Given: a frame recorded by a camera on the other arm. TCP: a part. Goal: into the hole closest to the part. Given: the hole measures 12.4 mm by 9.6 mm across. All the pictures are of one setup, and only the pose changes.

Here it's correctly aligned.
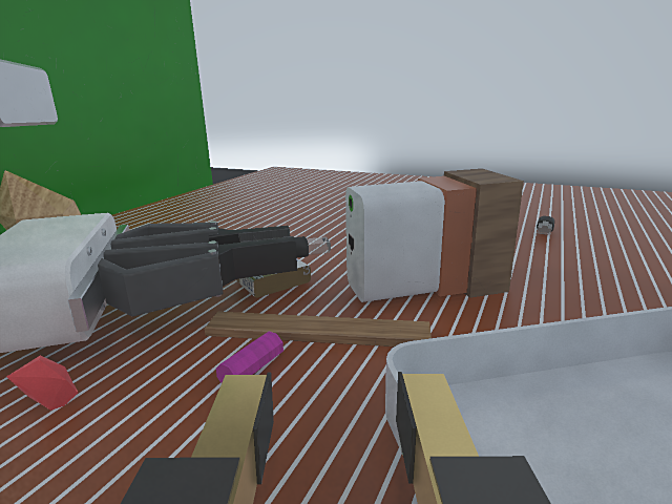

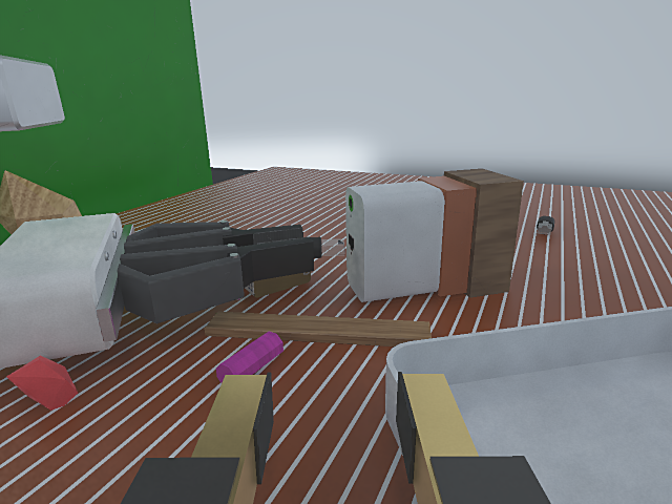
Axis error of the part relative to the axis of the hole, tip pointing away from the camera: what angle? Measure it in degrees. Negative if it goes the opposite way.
-12
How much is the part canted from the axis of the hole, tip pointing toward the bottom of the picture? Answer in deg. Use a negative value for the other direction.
4
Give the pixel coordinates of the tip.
(344, 246)
